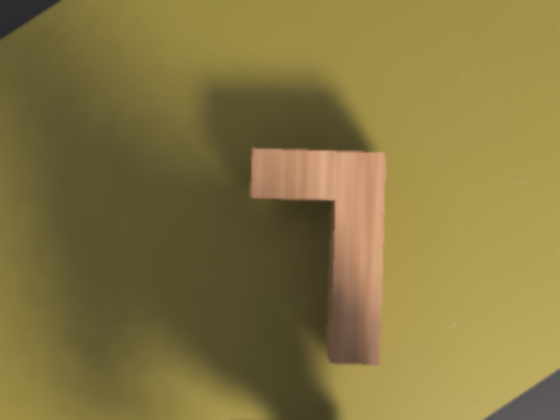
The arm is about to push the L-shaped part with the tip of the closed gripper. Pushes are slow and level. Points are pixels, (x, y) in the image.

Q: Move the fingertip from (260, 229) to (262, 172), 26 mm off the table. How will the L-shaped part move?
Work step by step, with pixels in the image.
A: In the image, it goes mostly up.
The center of mass is at (337, 232).
The push's line passes left of the center of mass.
Pushing up, left of the center of mass, turns it clockwise.
Answer: It slides, and turns clockwise by about 20° (seen from above).
